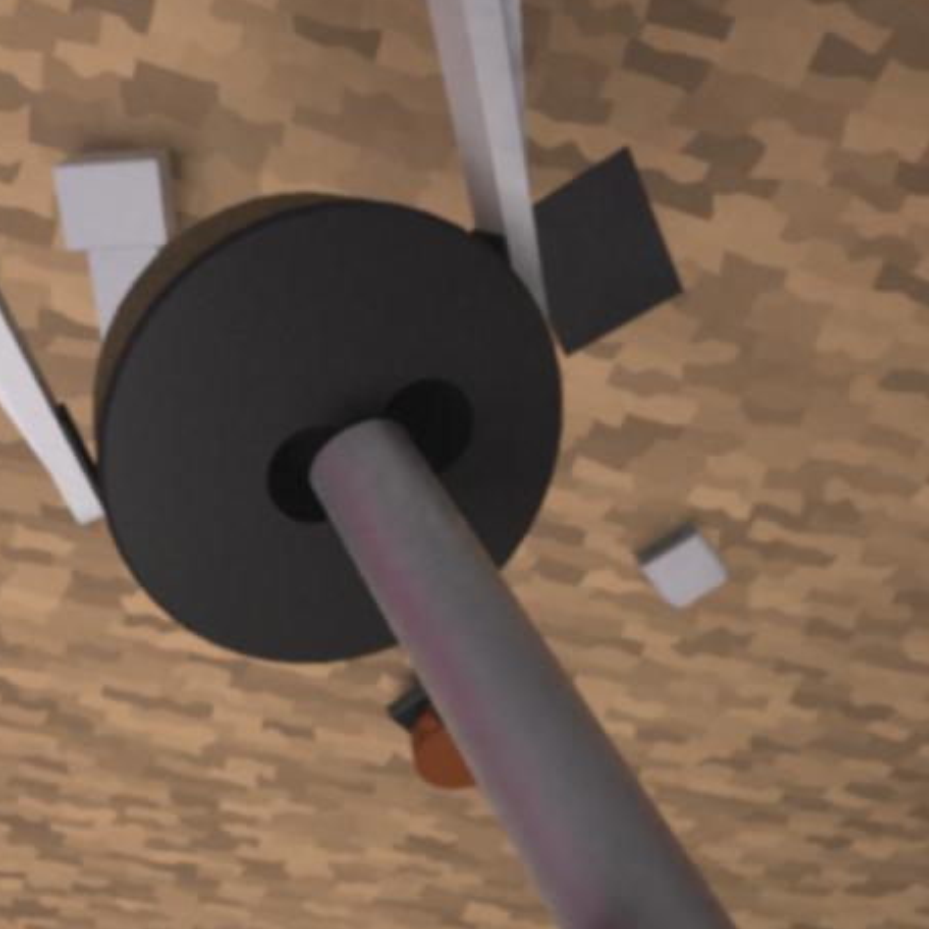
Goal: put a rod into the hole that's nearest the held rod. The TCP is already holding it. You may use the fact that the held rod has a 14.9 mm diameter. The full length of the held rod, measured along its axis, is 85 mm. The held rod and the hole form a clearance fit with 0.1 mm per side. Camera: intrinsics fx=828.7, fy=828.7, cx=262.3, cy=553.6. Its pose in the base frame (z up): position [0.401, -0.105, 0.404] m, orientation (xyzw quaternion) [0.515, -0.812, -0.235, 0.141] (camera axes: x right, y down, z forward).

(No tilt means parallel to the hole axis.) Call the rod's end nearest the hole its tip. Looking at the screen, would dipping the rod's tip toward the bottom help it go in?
Yes
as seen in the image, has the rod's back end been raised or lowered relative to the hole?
it's been lowered.
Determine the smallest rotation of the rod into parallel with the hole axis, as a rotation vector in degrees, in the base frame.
[2, 29, 7]
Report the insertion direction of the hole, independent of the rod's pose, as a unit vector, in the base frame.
[0.00, 0.24, -0.97]
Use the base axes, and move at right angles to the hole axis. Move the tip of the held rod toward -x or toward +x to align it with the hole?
-x
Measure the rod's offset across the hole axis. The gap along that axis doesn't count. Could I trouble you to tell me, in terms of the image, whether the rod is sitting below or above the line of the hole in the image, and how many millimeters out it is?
Above, 4 mm
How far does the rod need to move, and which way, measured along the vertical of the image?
4 mm toward the bottom
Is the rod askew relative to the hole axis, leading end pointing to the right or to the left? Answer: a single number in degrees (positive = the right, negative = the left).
-11
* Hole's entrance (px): (317, 475)
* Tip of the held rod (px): (358, 459)
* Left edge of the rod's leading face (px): (310, 470)
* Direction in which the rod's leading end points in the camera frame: [-0.37, -0.77, 0.53]
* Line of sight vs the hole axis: 26°
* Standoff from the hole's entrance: 4 mm
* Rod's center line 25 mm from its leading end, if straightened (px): (425, 530)
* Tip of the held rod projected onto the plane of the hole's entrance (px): (350, 450)
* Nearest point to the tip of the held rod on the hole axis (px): (324, 485)
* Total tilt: 30°
